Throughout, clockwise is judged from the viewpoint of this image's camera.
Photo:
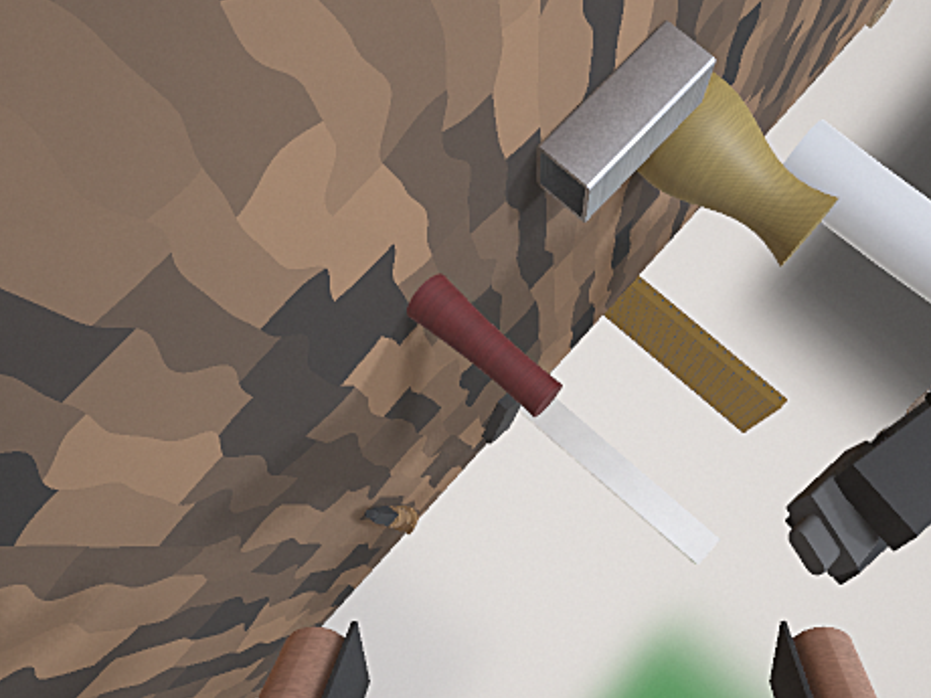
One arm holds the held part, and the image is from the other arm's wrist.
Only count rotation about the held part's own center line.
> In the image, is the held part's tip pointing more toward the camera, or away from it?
toward

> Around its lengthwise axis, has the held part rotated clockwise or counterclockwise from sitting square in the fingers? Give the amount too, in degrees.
clockwise, 13°

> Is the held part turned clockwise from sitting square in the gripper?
yes
